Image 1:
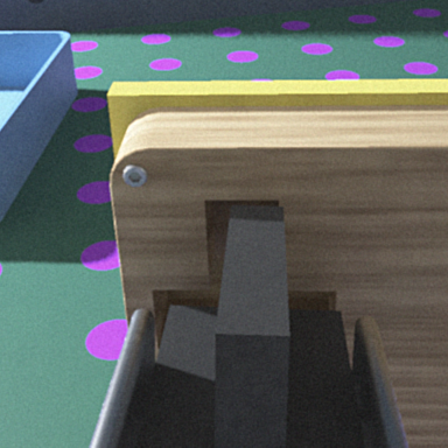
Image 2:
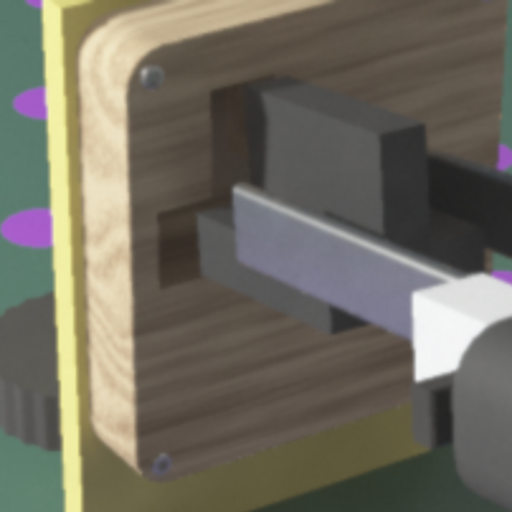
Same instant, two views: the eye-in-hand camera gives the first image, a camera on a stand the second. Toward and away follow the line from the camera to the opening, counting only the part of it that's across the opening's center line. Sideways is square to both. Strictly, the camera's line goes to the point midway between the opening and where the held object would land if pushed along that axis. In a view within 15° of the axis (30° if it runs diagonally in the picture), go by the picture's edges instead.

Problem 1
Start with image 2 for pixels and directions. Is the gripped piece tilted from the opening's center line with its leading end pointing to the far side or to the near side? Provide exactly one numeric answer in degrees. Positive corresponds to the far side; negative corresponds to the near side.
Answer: +6.4

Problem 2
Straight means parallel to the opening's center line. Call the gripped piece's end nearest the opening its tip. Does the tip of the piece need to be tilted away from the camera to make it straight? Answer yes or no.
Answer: no

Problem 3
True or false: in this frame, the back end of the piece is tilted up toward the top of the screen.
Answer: True

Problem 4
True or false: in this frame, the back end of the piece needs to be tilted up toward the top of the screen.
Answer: False

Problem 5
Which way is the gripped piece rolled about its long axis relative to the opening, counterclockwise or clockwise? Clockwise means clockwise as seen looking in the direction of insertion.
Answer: clockwise

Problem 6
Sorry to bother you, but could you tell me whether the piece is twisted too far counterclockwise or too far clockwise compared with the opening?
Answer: Clockwise
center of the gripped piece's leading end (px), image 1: (255, 285)
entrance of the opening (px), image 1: (243, 279)
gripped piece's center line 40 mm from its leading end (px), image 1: (251, 414)
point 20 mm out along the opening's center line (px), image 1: (240, 346)
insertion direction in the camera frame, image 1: [0.05, -0.48, 0.87]
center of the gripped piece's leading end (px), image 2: (271, 168)
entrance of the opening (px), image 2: (243, 175)
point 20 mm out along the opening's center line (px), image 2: (299, 214)
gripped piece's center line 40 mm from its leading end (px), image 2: (388, 215)
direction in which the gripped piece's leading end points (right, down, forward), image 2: [-0.51, -0.37, 0.78]
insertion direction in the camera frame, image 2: [-0.52, -0.51, 0.69]
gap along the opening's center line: 6.0 mm
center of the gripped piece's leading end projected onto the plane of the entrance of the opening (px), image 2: (254, 157)
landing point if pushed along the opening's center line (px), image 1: (256, 267)

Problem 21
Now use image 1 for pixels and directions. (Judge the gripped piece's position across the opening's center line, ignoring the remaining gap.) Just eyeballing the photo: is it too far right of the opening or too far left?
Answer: It's too far right.
